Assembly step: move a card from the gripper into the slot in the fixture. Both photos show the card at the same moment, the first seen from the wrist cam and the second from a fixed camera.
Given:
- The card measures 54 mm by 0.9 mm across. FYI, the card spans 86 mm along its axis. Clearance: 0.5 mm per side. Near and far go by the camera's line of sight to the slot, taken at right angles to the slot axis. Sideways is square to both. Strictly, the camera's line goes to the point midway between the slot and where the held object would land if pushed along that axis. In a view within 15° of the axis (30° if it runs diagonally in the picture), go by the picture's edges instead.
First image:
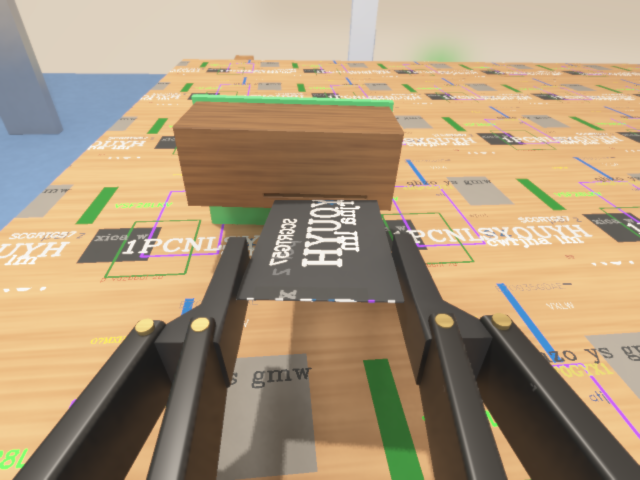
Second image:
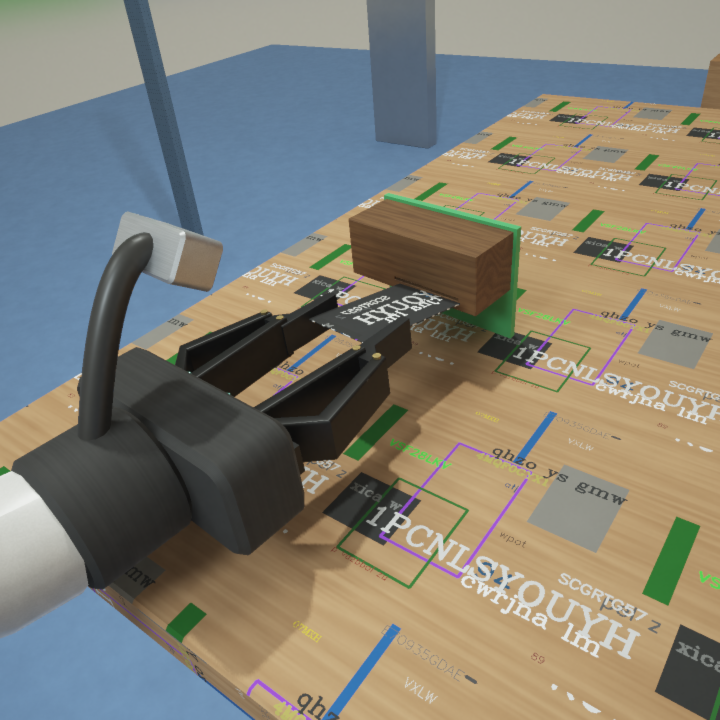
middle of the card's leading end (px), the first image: (325, 200)
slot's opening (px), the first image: (315, 196)
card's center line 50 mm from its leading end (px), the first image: (322, 246)
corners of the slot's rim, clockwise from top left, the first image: (264, 193), (365, 196), (365, 199), (264, 196)
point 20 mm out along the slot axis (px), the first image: (315, 216)
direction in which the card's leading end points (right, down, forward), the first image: [0.06, -0.45, 0.89]
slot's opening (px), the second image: (424, 288)
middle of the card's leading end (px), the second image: (428, 293)
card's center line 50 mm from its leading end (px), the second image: (378, 314)
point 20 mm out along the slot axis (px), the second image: (406, 300)
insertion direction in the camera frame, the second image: [0.67, -0.48, 0.57]
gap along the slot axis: 3 mm
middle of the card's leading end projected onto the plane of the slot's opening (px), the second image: (431, 291)
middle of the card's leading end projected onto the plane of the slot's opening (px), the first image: (325, 198)

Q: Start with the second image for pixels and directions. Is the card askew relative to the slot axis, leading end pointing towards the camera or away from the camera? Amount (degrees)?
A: away, 3°

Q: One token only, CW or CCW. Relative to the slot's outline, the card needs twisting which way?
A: CW

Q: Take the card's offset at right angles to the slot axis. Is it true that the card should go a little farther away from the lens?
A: Yes

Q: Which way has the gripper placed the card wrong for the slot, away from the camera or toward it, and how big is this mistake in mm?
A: Toward the camera, 3 mm.

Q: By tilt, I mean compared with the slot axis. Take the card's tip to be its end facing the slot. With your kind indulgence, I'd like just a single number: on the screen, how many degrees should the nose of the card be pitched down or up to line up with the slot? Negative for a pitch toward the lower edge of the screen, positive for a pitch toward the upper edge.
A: +8°
